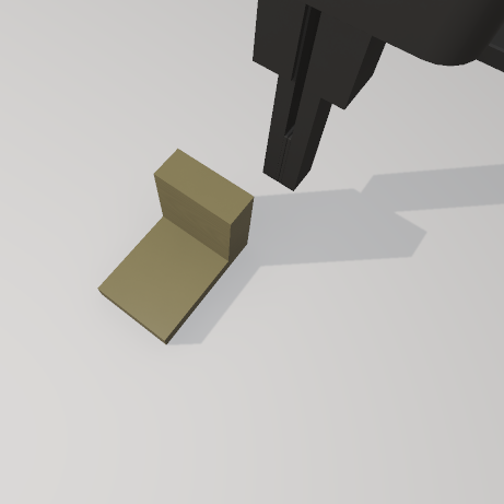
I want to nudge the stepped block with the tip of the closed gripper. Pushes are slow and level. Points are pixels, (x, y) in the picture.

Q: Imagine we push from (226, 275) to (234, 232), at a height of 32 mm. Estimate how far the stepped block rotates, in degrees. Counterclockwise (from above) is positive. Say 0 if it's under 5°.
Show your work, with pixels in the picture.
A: In the picture, it goes mostly up.
The center of mass is at (190, 235). Projected to the push's height, it's at (188, 224).
The push's line passes right of the center of mass.
Pushing up, right of the center of mass, turns it counterclockwise.
Answer: 23
